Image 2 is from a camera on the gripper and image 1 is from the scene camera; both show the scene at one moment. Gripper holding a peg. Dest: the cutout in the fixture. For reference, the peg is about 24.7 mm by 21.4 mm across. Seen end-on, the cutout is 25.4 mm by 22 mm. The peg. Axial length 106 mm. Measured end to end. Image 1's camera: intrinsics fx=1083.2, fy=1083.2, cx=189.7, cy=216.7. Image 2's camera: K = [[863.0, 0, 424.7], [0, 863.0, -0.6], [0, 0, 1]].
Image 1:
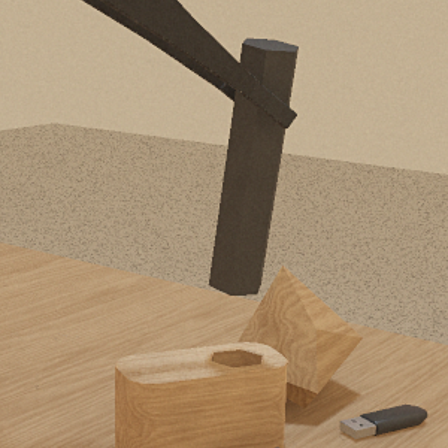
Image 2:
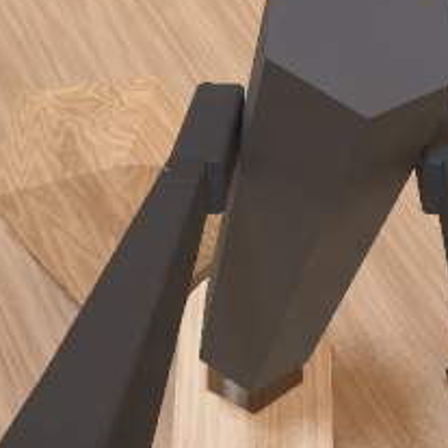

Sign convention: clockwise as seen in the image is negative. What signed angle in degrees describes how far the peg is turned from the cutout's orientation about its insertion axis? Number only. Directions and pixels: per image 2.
-3

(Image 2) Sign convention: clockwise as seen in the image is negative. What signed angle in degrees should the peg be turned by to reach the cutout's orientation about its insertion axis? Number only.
3

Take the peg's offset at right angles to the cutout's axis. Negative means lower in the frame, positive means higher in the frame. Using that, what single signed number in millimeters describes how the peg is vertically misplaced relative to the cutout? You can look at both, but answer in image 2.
-2.6 mm

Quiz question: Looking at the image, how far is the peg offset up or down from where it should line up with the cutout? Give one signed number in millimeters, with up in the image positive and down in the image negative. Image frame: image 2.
-2.6 mm

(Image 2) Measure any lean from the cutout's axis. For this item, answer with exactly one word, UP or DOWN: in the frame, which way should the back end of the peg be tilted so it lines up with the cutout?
DOWN

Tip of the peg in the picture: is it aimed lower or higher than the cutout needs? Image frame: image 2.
lower

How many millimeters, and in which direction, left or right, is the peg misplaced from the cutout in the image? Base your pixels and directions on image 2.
2.3 mm, right

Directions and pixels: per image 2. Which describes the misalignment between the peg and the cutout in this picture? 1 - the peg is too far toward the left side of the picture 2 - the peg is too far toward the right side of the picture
2

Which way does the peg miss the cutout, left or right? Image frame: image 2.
right

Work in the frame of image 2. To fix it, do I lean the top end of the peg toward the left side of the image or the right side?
Left side

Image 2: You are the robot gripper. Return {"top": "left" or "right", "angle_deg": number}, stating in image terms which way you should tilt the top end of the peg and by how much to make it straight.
{"top": "left", "angle_deg": 9}

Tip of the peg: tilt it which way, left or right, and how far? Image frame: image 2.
9° to the right
